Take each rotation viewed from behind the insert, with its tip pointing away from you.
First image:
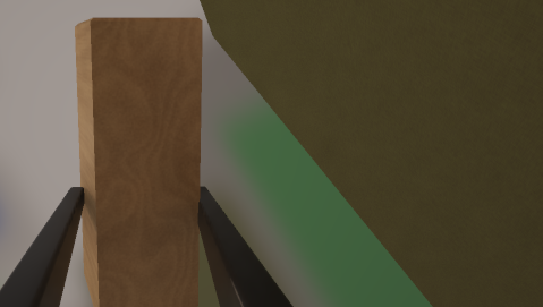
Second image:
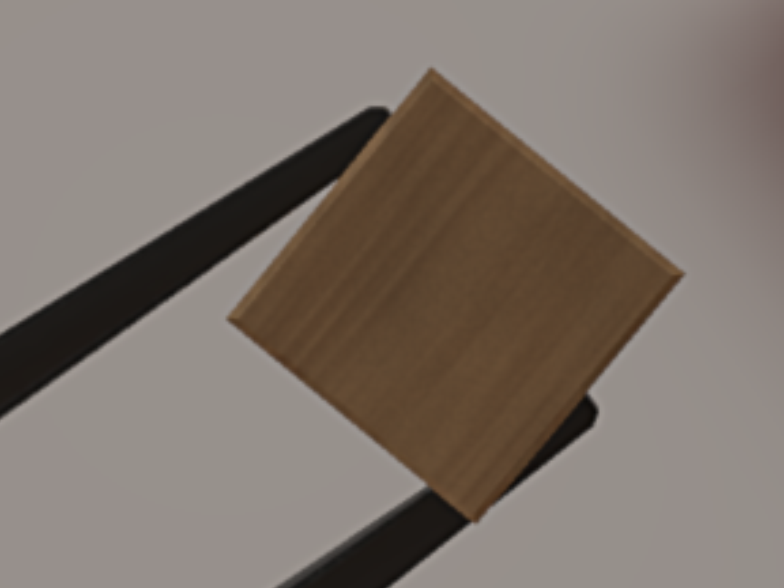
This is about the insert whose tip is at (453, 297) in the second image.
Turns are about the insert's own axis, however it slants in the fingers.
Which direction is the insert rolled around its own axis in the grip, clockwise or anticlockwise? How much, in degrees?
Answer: clockwise, 16°
